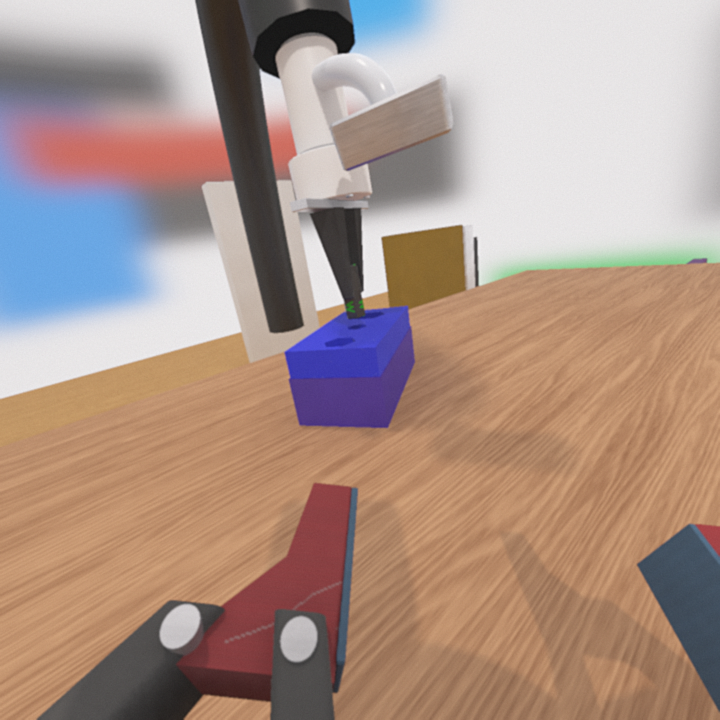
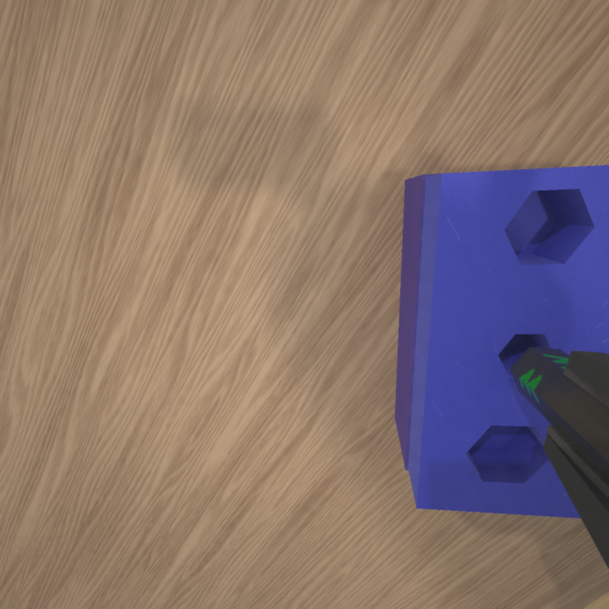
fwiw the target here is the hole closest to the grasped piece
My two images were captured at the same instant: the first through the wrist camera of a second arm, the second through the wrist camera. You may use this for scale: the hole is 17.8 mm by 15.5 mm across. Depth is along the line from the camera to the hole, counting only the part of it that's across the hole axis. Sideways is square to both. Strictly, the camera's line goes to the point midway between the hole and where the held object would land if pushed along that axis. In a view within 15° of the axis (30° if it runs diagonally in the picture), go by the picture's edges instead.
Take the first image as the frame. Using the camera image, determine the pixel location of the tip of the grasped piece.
[356, 316]
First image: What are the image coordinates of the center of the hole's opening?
[356, 327]
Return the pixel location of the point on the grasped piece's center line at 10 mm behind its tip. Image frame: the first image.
[353, 305]
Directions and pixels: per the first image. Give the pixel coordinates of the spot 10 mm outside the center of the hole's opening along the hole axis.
[354, 315]
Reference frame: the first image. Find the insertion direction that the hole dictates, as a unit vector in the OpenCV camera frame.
[0.15, 0.93, 0.32]
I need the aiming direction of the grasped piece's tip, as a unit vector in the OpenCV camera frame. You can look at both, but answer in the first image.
[0.19, 0.92, 0.33]
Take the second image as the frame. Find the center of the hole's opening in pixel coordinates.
[526, 355]
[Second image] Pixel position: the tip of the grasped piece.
[537, 369]
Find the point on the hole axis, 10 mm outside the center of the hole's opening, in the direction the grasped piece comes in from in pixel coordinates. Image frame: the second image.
[542, 369]
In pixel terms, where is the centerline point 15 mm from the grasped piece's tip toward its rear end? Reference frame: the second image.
[569, 395]
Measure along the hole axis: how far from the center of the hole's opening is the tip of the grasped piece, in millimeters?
8.6 mm
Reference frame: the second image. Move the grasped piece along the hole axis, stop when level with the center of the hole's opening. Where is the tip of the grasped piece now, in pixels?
[523, 356]
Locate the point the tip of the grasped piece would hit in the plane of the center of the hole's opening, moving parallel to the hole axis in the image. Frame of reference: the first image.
[357, 326]
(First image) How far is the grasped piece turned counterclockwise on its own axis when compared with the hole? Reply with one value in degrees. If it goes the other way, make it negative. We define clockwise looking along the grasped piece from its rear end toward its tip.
-4
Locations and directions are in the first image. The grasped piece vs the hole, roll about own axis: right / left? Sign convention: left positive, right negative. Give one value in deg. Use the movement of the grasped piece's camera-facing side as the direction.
4
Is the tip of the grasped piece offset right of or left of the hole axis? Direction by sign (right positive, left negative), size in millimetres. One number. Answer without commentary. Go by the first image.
0.9
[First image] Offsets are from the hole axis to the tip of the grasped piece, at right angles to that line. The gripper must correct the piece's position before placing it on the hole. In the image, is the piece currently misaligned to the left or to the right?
To the right
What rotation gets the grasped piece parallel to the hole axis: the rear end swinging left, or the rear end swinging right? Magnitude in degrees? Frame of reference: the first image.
2 deg right
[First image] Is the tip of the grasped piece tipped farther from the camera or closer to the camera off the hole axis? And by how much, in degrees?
1 deg farther
